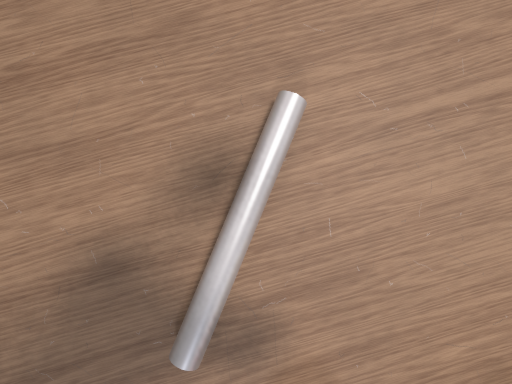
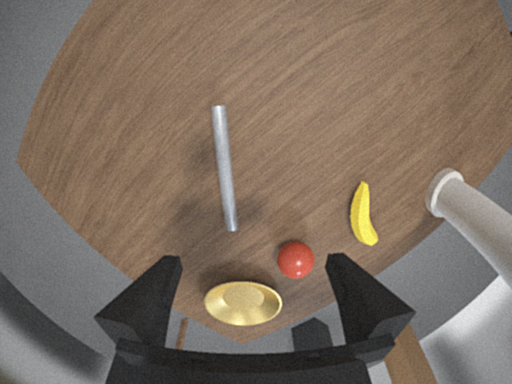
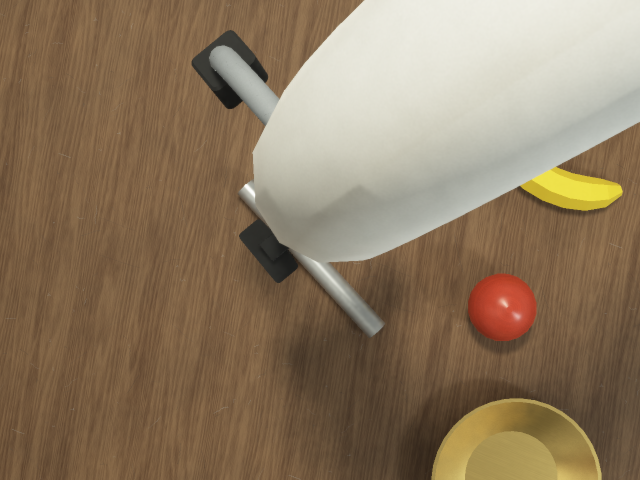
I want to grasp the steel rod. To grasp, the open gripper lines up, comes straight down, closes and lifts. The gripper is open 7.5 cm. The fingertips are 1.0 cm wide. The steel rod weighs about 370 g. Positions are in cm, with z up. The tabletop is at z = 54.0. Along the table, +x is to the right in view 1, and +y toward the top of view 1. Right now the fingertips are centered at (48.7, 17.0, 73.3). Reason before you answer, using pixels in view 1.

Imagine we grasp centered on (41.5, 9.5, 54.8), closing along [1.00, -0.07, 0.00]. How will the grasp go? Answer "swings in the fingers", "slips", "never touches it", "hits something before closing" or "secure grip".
Open fingertips: (121, 344) and (248, 353)
Their height above the table: 0.8 cm
Way in: clear.
The fingers overlap it by 1.1 cm from their tips.
Width at the pads: 2.1 cm
Once gripped, the pads press on it about 10° from head-on.
Weight: about 370 g
Center of mass: (239, 226), 7.9 cm horizontally from the middle of where it's gripped
That's more twist than the pads can resist.
Answer: swings in the fingers
